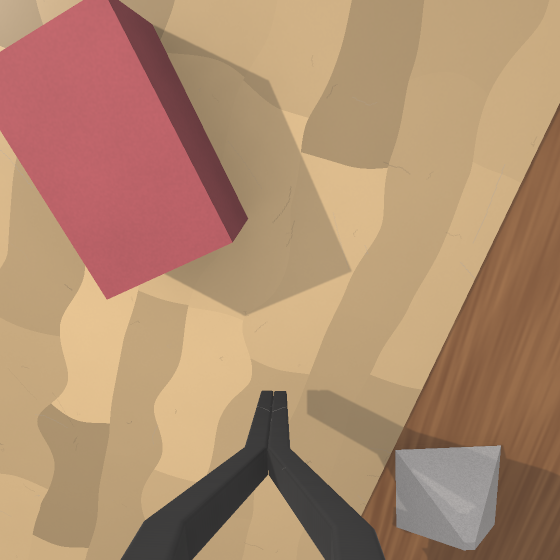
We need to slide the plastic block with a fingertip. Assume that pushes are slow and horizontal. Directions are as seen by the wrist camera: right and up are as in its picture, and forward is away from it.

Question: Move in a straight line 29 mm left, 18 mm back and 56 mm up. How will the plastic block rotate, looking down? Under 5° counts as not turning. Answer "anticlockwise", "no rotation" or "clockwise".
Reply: no rotation
